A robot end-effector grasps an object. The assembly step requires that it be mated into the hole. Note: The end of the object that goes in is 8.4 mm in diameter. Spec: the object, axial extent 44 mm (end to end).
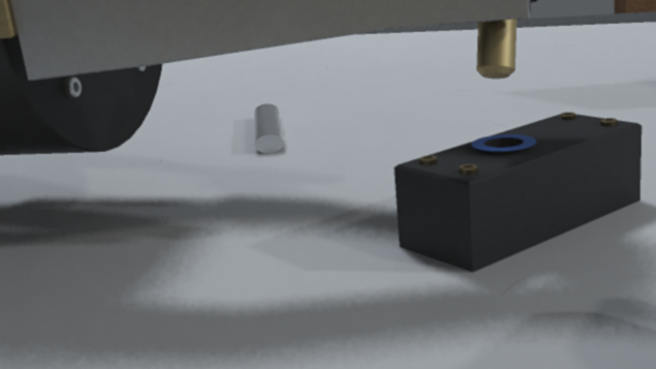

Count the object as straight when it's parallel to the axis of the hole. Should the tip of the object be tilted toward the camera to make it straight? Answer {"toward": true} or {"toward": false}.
{"toward": false}
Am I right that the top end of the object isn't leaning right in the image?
No
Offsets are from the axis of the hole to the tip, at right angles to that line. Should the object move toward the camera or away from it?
away
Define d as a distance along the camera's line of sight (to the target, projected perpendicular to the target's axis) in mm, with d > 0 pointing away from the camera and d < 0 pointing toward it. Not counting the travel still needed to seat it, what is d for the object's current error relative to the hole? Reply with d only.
-6
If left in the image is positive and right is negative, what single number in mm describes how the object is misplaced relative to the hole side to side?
+1 mm
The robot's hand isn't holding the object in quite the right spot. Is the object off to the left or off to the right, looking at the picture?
It's off to the left.
